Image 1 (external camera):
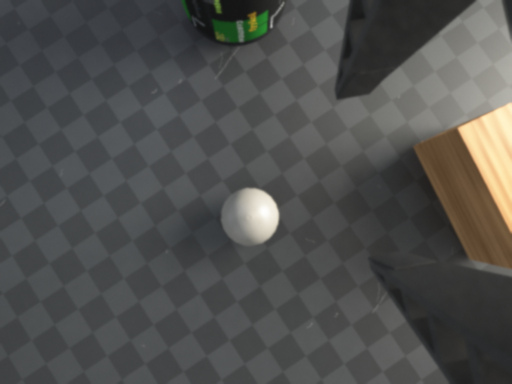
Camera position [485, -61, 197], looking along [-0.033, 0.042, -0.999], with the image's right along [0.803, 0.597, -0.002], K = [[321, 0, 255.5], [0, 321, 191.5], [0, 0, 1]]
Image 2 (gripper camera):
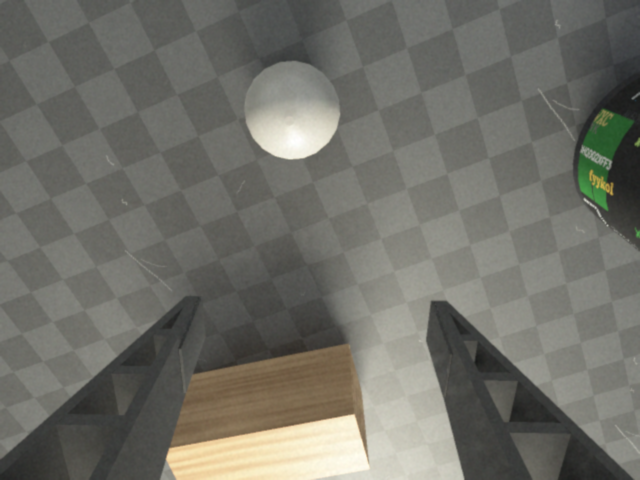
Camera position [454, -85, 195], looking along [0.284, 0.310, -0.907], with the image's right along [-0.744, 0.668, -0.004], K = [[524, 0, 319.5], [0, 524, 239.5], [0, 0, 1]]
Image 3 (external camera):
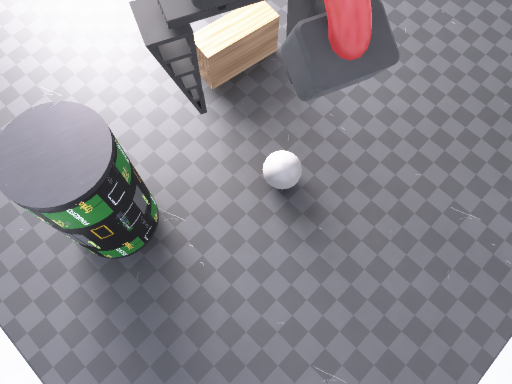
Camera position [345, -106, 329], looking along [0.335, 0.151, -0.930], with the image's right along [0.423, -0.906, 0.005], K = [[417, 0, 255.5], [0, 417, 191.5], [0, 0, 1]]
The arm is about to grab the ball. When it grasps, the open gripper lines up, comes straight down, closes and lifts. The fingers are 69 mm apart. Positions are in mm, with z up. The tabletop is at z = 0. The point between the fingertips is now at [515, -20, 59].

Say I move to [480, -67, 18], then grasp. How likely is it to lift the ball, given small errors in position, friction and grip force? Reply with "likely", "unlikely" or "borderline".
likely
